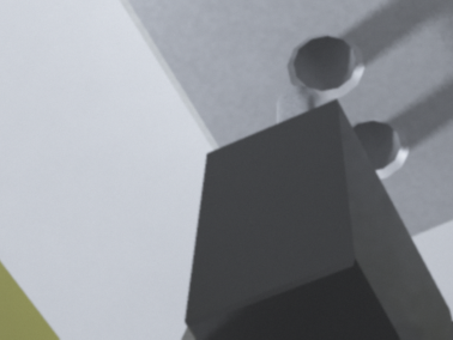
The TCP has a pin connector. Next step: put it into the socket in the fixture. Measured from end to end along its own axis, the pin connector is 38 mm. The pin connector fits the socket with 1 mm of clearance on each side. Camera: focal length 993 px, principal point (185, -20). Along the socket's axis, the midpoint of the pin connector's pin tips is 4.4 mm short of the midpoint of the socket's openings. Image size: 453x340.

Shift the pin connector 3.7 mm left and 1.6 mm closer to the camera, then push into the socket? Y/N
No. That move goes the wrong way. Tilt the pin connector's tail end 3.9° right and 3.5° farther from the camera, pivoting on its tip. Shift the pin connector 3.7 mm right and 1.6 mm closer to the camera. Then push it straight in.
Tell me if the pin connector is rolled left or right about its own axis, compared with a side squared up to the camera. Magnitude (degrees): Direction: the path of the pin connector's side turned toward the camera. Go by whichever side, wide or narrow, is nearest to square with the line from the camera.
Left, 21.5°
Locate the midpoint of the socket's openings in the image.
(349, 109)
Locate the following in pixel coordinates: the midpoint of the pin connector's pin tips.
(324, 150)
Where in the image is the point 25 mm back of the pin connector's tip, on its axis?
(336, 305)
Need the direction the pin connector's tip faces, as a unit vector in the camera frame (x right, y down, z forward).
[0.09, -0.36, 0.93]
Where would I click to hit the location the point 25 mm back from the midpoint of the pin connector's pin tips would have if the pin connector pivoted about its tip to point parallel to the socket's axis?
(360, 316)
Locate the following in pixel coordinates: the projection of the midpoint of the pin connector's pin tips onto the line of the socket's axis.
(355, 130)
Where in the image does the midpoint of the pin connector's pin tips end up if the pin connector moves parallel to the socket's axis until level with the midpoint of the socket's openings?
(319, 128)
